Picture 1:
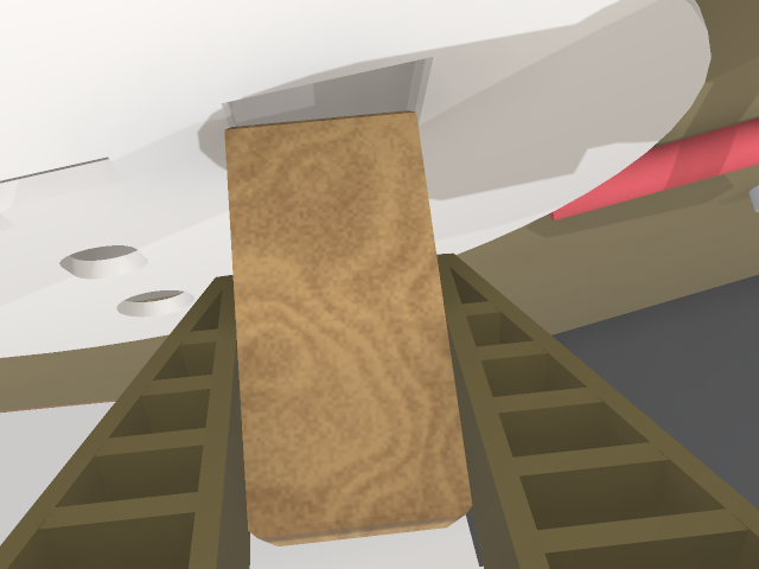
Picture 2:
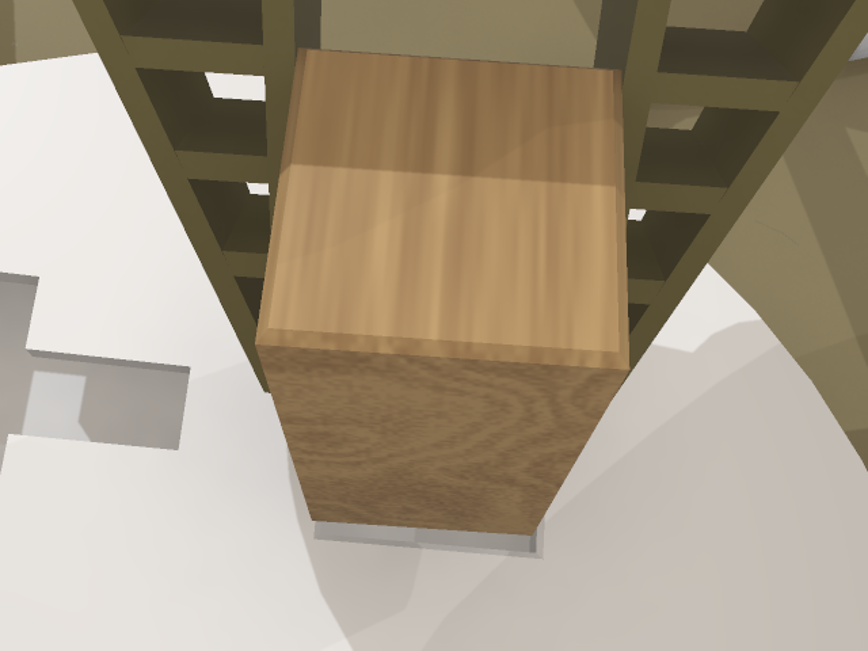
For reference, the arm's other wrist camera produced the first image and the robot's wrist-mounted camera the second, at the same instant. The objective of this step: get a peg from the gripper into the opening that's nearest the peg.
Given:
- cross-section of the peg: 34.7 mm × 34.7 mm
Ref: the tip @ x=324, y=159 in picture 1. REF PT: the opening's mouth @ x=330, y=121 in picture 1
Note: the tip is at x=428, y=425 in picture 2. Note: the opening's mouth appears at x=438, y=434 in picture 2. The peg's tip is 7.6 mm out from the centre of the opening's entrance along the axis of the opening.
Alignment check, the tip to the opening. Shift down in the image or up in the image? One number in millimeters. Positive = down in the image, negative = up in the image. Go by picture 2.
0

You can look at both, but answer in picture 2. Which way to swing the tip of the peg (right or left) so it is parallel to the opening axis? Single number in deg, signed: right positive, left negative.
-7

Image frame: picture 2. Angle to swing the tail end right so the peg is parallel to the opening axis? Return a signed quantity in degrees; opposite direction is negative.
7

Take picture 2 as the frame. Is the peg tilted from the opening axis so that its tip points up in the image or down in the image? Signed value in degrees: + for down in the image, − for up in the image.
9

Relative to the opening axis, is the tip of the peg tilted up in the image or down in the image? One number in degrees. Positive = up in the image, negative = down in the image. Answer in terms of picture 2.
-9
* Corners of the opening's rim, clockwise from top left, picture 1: x=227, y=104, x=427, y=60, x=412, y=135, x=250, y=172
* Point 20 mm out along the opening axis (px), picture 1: x=354, y=214
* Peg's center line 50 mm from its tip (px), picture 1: x=349, y=406
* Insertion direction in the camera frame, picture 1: [-0.24, -0.95, 0.18]
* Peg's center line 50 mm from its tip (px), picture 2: x=442, y=290
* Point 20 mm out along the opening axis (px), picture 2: x=460, y=412
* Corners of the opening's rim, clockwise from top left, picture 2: x=342, y=319, x=546, y=343, x=537, y=552, x=320, y=533
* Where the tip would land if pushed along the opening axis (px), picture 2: x=421, y=433
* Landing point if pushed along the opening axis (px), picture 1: x=315, y=125
